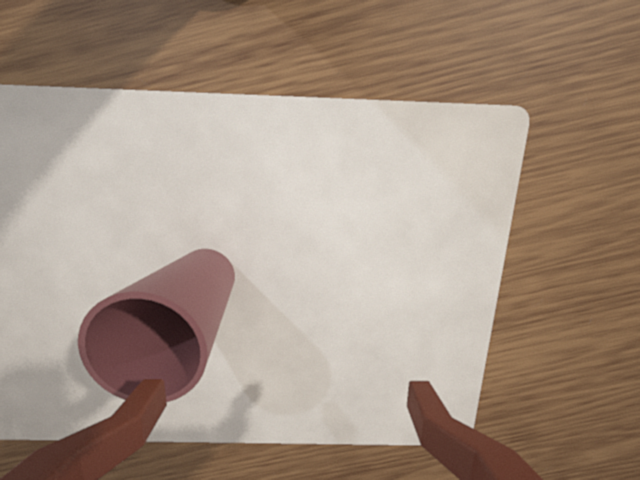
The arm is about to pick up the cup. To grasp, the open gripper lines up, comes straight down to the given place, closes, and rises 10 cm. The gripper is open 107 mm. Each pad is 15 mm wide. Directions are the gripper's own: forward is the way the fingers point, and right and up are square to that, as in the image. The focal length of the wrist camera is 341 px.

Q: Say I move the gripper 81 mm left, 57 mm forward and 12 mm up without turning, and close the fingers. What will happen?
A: It's held firmly, and lifts cleanly.

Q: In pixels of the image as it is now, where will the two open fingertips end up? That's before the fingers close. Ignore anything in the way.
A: (65, 307) and (248, 309)

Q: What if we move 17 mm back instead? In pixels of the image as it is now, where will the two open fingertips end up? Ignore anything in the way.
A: (147, 422) and (418, 423)

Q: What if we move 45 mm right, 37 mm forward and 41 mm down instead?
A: (278, 409) and (461, 410)
